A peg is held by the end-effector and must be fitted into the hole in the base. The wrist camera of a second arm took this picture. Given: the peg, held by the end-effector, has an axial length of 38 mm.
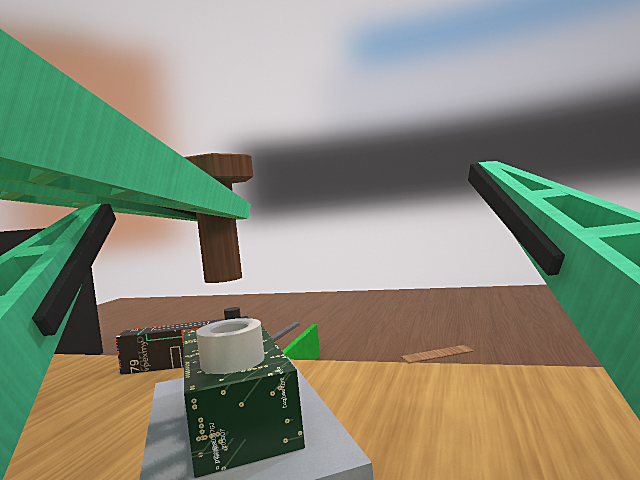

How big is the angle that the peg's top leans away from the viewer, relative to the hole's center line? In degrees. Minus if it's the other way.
0.1
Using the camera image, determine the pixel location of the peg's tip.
[223, 279]
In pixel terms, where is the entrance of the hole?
[228, 326]
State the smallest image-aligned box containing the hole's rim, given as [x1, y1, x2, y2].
[209, 321, 247, 332]
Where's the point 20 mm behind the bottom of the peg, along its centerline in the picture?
[216, 216]
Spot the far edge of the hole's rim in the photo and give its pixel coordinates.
[228, 322]
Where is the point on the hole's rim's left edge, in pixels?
[209, 329]
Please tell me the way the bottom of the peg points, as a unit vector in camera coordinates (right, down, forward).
[0.10, 0.99, 0.07]
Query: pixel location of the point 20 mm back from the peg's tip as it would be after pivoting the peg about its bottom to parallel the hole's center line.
[216, 216]
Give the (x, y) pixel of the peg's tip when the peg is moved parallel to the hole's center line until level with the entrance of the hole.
[229, 326]
